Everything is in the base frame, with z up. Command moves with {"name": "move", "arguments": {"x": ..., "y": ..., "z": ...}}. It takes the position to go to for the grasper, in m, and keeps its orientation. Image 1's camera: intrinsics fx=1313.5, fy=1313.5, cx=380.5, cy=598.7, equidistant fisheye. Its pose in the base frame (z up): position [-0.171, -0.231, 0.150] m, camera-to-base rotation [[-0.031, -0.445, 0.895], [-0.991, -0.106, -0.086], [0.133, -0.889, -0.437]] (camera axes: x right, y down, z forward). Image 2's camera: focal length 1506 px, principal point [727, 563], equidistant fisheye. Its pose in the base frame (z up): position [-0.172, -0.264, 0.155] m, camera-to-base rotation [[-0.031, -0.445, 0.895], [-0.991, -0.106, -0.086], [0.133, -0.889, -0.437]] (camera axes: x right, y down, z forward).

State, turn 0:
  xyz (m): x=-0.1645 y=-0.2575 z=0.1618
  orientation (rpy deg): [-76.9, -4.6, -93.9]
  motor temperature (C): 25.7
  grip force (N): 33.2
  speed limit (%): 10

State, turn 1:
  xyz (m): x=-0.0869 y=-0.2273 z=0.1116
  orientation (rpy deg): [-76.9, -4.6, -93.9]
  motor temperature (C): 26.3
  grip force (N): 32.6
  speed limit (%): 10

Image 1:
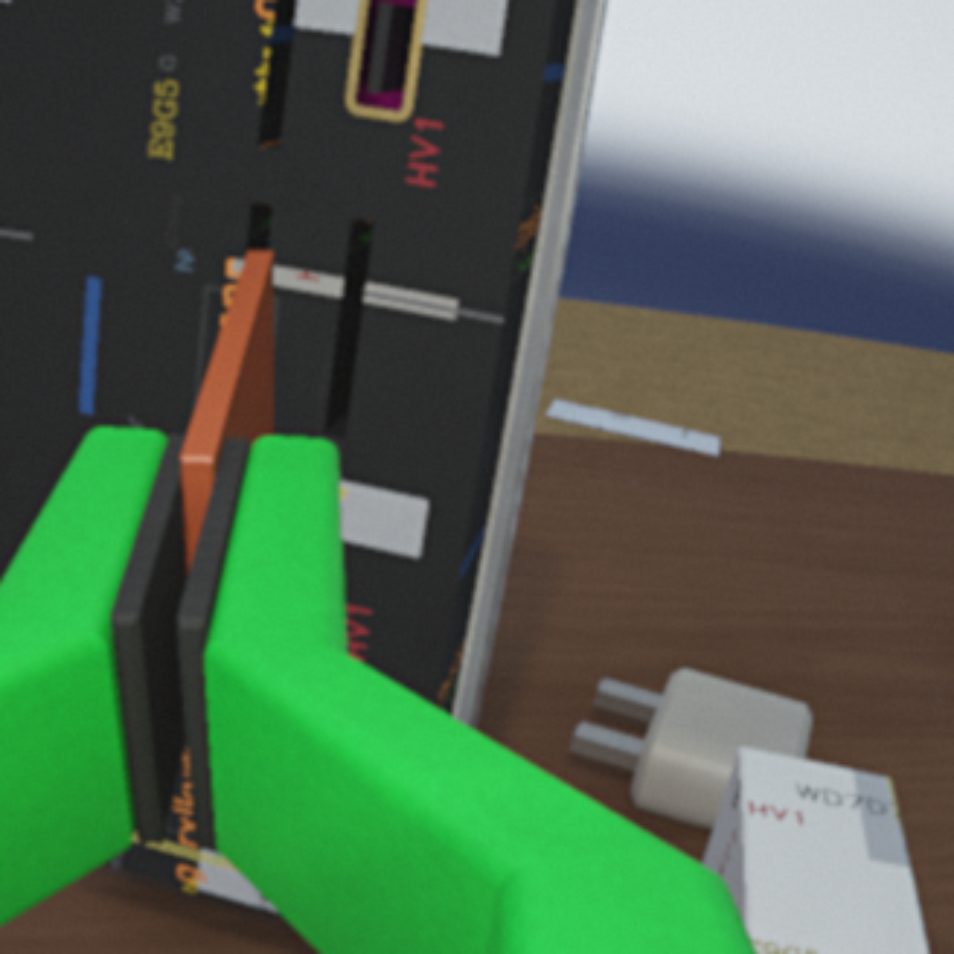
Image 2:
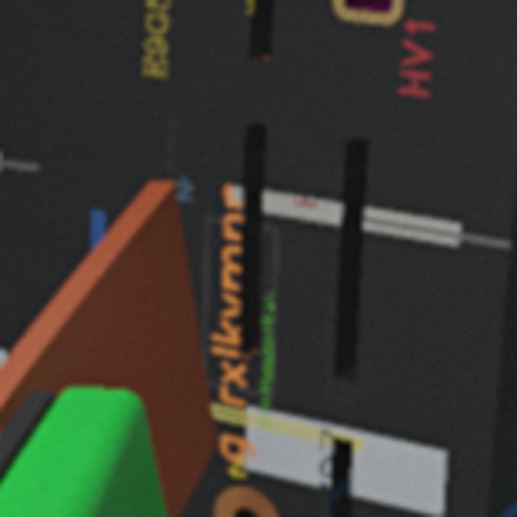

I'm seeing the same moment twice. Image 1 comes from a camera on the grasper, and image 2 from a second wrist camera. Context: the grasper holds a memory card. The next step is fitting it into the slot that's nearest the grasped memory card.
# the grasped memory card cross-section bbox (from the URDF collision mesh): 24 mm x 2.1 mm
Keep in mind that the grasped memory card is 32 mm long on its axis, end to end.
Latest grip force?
32.6 N
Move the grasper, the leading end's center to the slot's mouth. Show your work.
Now at x=-0.0869 y=-0.2273 z=0.1116
Move by x=0.0271 y=-0.0082 z=-0.0021
x: -0.0869 + 0.0271 = -0.0598
y: -0.2273 - 0.0082 = -0.2355
z: 0.1116 - 0.0021 = 0.1095
Answer: {"name": "move", "arguments": {"x": -0.0598, "y": -0.2355, "z": 0.1095}}
